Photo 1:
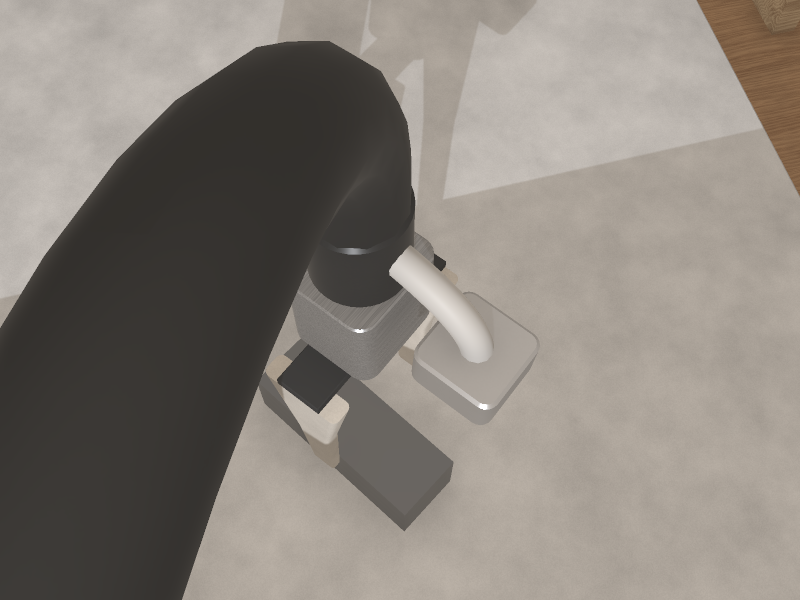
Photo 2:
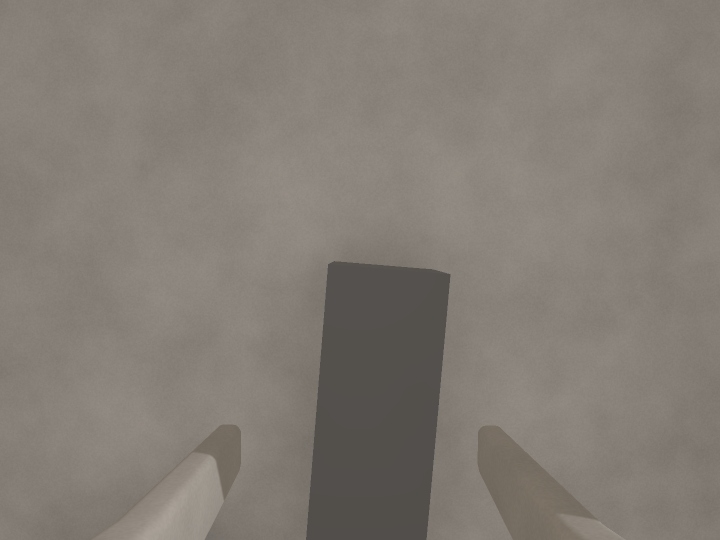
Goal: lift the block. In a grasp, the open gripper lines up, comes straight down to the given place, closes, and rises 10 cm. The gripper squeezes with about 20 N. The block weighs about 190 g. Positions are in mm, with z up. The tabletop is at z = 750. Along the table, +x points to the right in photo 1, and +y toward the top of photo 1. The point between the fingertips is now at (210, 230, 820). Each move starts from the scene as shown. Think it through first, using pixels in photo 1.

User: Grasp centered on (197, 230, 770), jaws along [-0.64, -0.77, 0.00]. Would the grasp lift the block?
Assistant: Open fingertips: (312, 475) and (386, 392)
Their height above the table: 20 mm
Way in: clear.
The fingers overlap it by 21 mm from their tips.
Width at the pads: 42 mm
Once gripped, the pads press on it head-on.
Weight: about 190 g
Center of mass: (354, 431), 2 mm horizontally from the middle of where it's gripped
The pads can hold that.
Answer: Yes.

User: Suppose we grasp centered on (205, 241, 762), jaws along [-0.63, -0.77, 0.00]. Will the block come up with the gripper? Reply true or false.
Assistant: Open fingertips: (326, 462) and (398, 380)
Their height above the table: 12 mm
Way in: clear.
The fingers overlap it by 29 mm from their tips.
Width at the pads: 42 mm
Once gripped, the pads press on it head-on.
Weight: about 190 g
Center of mass: (354, 431), 2 mm horizontally from the middle of where it's gripped
The pads can hold that.
Answer: true
